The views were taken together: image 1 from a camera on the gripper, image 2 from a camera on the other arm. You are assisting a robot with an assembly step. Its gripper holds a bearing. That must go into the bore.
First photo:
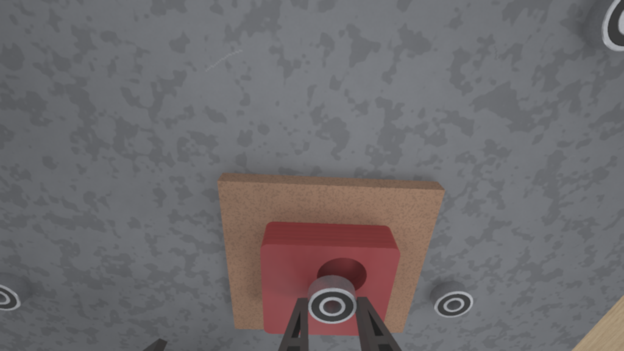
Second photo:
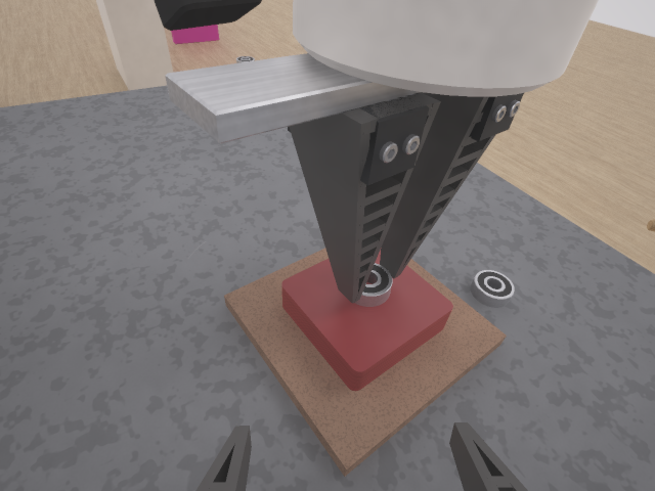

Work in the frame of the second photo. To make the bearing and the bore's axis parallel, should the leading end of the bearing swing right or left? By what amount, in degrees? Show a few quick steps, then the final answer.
Leading end at (367, 288)
10 mm back along its center line: (369, 273)
If it were straight, that would be at (370, 273)
The difference has a component of 0.8 px left
At about 2.34 px/mm, that's 0.8 / 2.34 = 0.3 mm
Its back end leans asin(0.3 / 10) = 2° that way, so its leading end points right
Answer: left, 2°
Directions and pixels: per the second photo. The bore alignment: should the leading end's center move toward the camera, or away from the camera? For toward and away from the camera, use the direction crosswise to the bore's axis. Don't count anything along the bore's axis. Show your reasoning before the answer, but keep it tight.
The second photo: leading end at (367, 288), bore at (359, 273)
The first photo: leading end at (331, 293), bore at (341, 276)
Let g be the gap along the axis, d the offset away from the second photo's camera, and s the offset to the right in the second photo
s ≈ 4.6 mm
In the second photo it looks -6.2 mm out along the axis: 0.69 g + 0.72 d - 0.01 s = -6.2
In the first photo it looks 6.2 mm out along the axis: 0.73 g - 0.35 d + 0.59 s = 6.2
Solving: g = 0.5 mm, d = -9.0 mm
Answer: away
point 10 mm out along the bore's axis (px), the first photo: (344, 296)
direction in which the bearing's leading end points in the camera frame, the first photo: [0.00, -0.41, 0.91]
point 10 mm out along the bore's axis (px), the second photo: (362, 258)
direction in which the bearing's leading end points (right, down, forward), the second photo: [-0.03, 0.73, 0.68]
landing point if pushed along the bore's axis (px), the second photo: (367, 289)
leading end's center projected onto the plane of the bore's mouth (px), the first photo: (331, 292)
